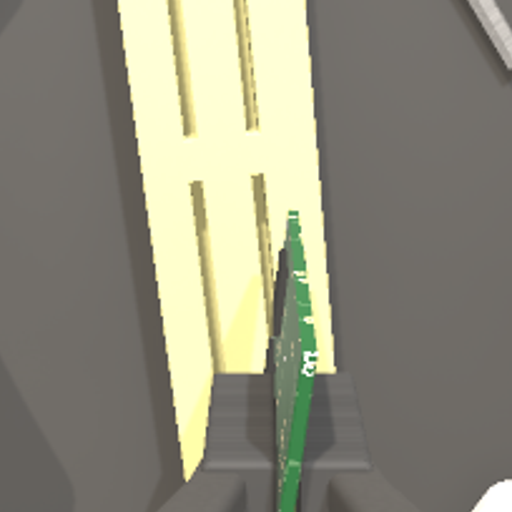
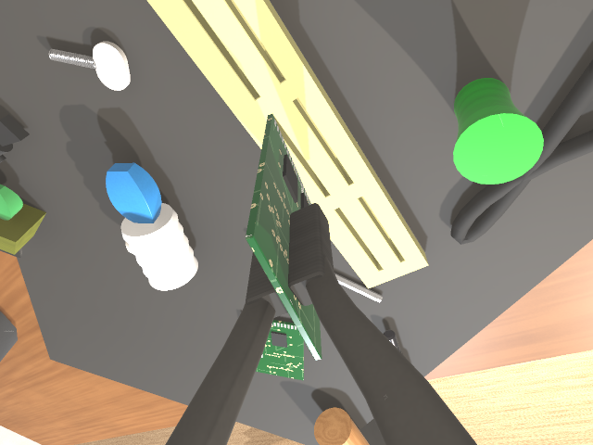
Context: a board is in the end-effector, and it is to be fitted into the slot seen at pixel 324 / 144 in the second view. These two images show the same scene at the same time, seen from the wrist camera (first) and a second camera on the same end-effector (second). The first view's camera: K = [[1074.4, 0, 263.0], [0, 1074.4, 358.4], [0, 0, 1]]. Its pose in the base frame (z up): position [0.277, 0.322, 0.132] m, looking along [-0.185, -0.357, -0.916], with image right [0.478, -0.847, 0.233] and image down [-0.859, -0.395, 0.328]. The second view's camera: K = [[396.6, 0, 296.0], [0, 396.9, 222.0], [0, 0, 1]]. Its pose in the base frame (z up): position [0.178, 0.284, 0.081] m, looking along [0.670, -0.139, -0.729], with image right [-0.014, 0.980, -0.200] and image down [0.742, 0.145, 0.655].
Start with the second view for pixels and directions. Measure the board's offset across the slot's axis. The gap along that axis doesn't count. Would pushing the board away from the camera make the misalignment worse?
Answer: Yes

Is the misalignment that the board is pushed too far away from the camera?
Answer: Yes

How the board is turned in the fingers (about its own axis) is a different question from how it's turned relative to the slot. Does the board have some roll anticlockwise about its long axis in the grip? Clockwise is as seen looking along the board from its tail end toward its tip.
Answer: No

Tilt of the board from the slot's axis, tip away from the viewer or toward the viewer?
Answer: Away

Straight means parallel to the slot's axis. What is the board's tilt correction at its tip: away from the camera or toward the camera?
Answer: The tip needs 2° toward the camera.

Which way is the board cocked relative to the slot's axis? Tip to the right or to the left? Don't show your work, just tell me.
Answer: Left

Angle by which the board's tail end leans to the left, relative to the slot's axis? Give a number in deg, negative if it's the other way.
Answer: -4

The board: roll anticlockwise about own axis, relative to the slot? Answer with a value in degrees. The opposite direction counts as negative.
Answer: -13

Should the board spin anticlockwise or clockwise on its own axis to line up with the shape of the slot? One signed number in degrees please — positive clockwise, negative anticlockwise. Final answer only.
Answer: -13

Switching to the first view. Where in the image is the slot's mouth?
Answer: [209, 292]

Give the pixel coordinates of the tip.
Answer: [278, 322]

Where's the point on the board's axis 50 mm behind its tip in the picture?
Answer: [284, 462]

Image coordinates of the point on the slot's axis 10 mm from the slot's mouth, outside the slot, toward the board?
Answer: [211, 310]

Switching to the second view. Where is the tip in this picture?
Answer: [292, 164]

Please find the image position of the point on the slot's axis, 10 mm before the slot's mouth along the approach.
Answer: [324, 158]

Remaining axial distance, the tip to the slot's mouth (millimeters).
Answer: 9 mm

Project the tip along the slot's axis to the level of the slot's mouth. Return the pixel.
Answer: [294, 151]

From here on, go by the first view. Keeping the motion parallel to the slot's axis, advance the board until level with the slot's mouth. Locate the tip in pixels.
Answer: [273, 303]

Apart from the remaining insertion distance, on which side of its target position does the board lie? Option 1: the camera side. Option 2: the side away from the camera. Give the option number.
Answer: 2

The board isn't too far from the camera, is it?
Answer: Yes, it is.
